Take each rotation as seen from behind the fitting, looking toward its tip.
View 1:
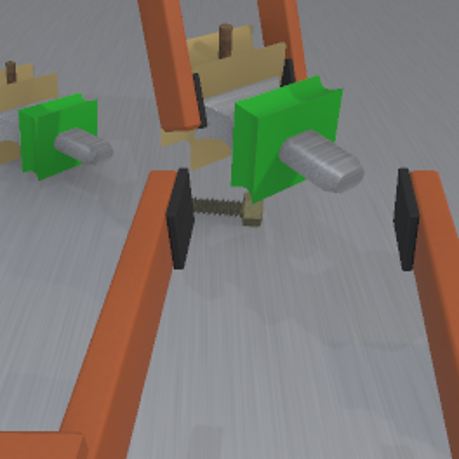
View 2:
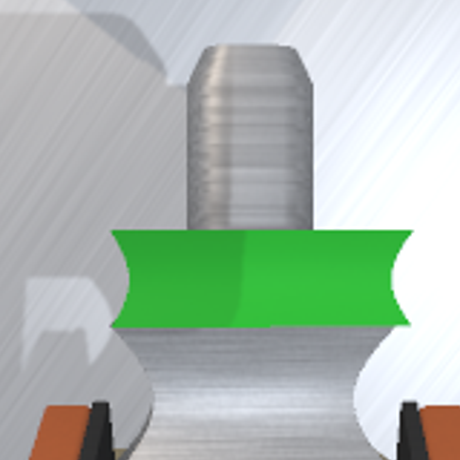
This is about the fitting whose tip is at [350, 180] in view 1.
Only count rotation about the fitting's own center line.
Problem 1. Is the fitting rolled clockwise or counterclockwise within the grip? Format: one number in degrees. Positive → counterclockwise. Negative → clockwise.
-7
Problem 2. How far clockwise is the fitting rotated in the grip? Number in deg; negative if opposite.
7
